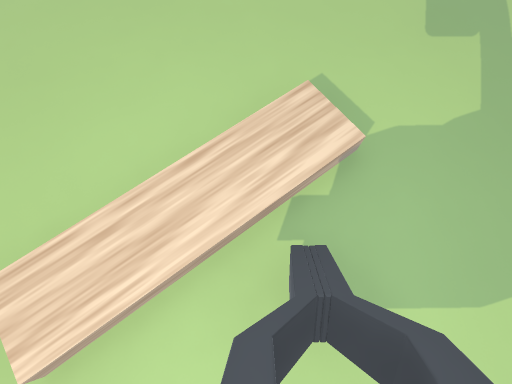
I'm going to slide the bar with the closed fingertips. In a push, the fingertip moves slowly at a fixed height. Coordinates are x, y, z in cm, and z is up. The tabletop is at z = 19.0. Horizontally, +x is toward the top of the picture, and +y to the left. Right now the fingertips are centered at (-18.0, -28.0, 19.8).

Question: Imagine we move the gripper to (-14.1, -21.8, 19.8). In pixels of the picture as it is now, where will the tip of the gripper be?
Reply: (164, 177)

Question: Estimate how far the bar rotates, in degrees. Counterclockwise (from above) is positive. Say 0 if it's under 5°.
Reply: 18
